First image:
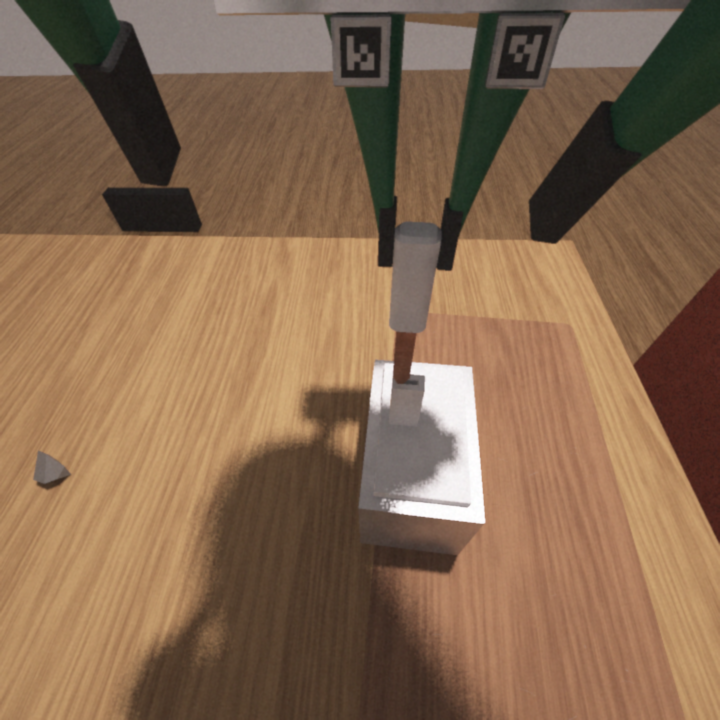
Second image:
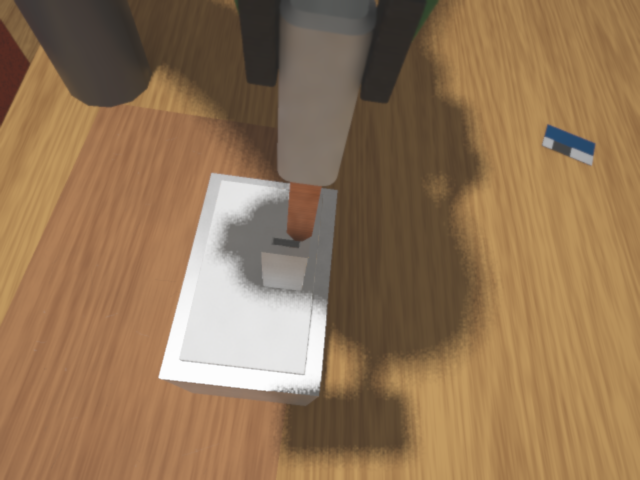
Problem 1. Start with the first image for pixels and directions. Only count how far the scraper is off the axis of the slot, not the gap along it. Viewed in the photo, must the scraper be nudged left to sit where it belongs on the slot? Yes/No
No
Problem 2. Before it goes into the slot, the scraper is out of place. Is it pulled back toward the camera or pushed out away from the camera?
Pulled back
